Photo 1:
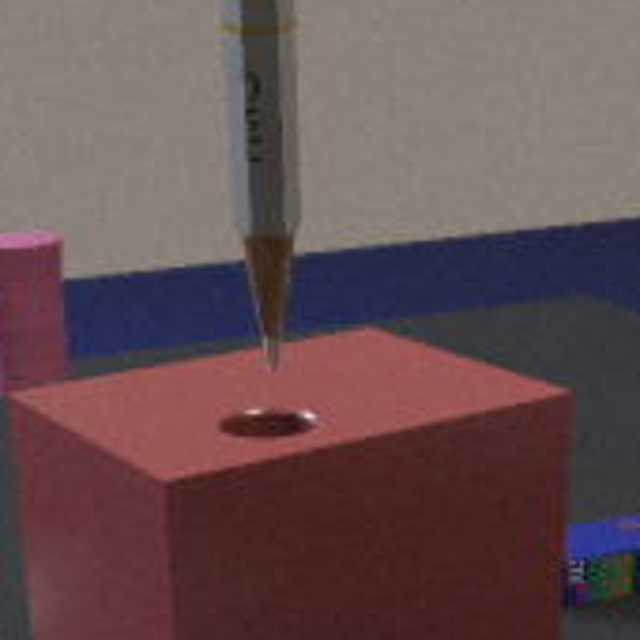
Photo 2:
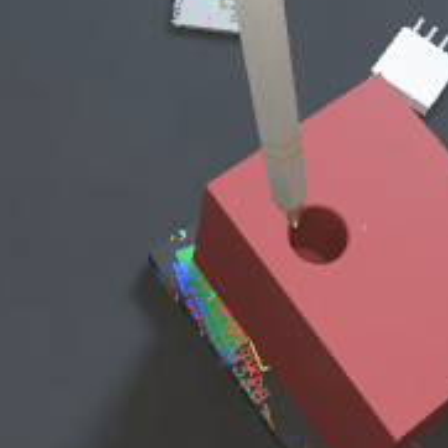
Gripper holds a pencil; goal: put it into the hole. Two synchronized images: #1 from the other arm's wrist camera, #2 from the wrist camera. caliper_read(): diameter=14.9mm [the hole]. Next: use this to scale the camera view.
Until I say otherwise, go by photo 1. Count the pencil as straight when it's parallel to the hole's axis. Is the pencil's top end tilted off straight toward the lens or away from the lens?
Toward the lens, 11 degrees.
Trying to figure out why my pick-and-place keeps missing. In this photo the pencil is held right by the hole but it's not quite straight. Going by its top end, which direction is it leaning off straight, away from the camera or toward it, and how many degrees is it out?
Toward the camera, 11°
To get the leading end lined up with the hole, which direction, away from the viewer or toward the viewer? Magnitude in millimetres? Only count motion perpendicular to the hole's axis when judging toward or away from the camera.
7.3 mm away
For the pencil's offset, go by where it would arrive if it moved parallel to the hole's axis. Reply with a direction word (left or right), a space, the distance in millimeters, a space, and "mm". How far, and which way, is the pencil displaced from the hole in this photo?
right 1.1 mm
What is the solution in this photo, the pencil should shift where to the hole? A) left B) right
A
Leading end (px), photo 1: (273, 369)
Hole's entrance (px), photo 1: (267, 422)
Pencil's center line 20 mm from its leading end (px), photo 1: (268, 238)
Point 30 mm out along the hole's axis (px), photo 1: (260, 225)
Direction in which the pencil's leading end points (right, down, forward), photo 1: [0.04, 0.82, 0.57]
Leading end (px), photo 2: (294, 225)
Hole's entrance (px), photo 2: (318, 234)
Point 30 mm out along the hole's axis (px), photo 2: (337, 186)
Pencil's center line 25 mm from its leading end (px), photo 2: (288, 184)
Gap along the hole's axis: 10.4 mm
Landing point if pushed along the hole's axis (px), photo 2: (289, 240)
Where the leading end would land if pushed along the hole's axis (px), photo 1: (275, 436)
